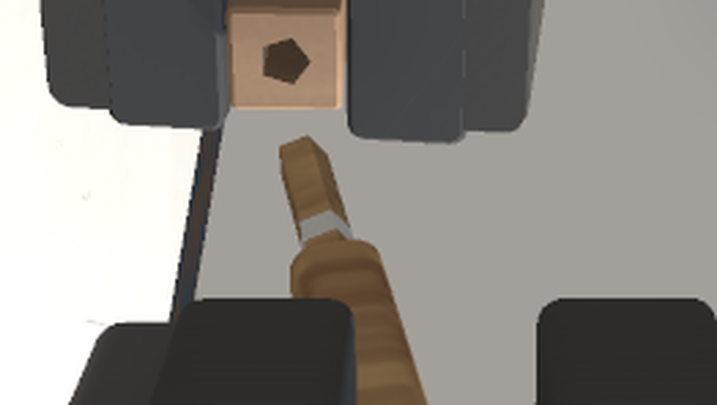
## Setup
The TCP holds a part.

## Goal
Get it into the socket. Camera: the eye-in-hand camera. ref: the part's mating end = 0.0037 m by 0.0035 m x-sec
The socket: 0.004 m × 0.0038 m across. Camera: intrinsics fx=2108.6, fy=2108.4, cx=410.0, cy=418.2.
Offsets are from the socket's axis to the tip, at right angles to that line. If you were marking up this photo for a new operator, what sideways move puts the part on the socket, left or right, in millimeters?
Left, 2.1 mm
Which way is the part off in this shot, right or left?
It's off to the right.
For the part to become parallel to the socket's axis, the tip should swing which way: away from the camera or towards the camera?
Away
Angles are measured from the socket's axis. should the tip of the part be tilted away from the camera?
yes
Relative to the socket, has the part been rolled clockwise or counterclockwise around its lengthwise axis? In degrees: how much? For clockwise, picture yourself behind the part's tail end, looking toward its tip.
Counterclockwise, 1°
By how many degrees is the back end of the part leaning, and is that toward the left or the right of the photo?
13°, toward the right.
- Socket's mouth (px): (284, 61)
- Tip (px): (300, 155)
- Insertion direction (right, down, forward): [0.01, -0.57, 0.82]
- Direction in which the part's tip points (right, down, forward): [-0.20, -0.66, 0.73]
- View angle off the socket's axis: 26°
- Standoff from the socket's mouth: 1.56 cm
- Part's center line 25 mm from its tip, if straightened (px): (279, 342)
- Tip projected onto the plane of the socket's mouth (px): (311, 62)
